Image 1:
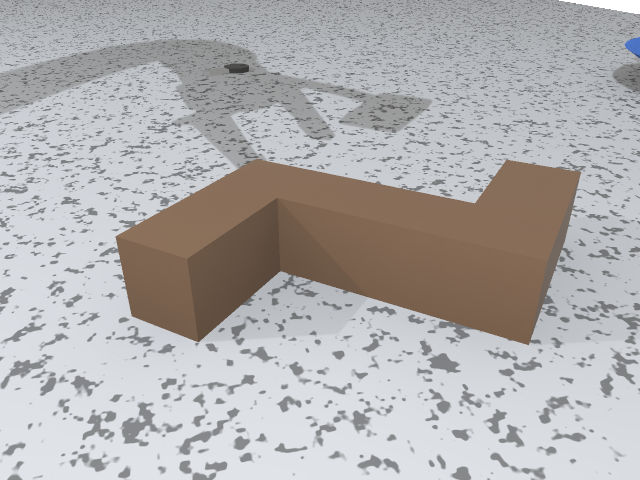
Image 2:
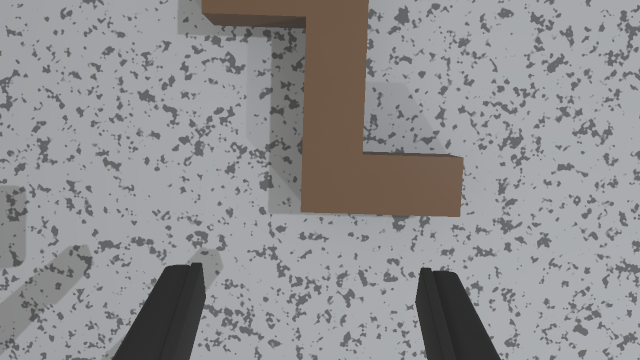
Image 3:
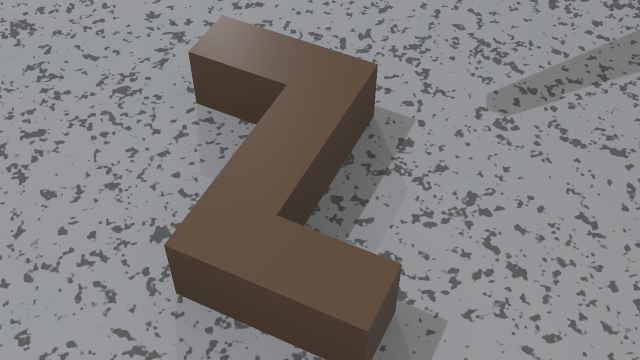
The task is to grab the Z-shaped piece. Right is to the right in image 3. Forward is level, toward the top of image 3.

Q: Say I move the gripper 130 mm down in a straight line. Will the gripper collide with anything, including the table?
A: Yes
